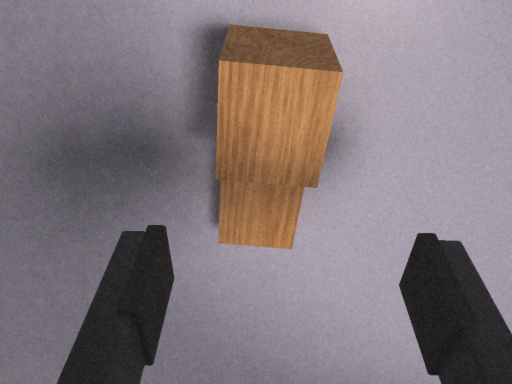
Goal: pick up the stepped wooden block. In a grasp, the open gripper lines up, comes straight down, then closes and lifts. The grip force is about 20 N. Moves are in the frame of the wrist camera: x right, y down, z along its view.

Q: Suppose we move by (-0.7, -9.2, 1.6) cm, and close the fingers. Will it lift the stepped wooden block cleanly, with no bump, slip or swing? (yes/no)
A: no

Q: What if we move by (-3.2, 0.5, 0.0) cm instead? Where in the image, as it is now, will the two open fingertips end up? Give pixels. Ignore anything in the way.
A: (77, 267) and (312, 275)

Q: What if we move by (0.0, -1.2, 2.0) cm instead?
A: (182, 215) and (386, 221)
